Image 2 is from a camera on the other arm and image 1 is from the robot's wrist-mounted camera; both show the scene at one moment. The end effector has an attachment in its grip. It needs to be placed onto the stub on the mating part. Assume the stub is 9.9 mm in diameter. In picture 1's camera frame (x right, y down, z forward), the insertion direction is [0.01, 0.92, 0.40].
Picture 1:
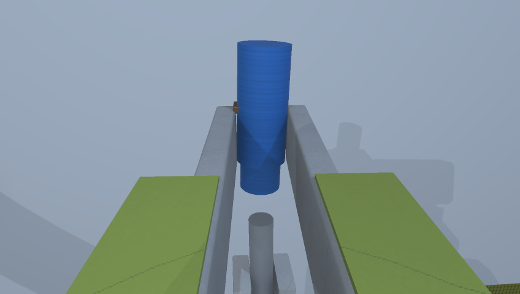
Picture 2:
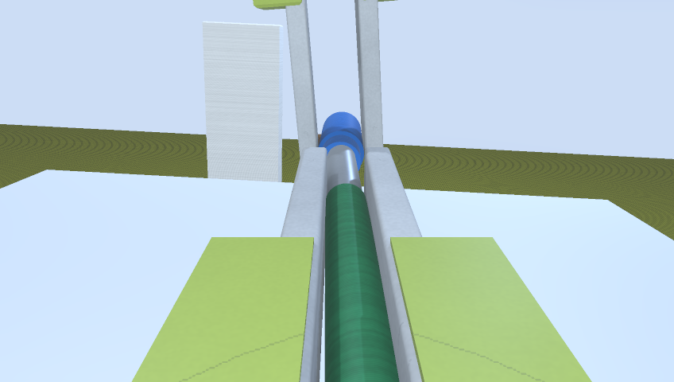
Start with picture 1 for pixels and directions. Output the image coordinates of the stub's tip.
(260,219)
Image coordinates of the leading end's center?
(259,185)
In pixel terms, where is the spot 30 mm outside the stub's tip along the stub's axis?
(260,150)
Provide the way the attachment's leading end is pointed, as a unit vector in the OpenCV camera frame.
[-0.03, 0.93, 0.38]
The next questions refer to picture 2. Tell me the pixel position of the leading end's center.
(340,162)
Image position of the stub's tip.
(341,158)
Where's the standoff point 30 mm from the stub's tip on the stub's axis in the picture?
(338,137)
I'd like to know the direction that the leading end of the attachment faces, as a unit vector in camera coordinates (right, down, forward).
[-0.02, 0.33, -0.94]
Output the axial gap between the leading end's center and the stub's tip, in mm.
12.3 mm
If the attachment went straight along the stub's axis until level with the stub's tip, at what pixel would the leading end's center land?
(341,172)
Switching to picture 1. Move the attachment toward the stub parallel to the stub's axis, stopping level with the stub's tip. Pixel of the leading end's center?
(260,211)
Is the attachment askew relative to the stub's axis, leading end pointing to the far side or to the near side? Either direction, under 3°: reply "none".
none
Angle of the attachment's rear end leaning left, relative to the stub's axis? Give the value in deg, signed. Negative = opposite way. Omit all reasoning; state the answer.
-2.3
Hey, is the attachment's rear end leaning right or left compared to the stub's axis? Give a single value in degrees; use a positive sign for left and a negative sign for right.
-2.3
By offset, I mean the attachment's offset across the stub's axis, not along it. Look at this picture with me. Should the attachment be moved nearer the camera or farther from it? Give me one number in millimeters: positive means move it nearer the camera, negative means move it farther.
+5.1 mm
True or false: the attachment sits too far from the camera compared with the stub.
True
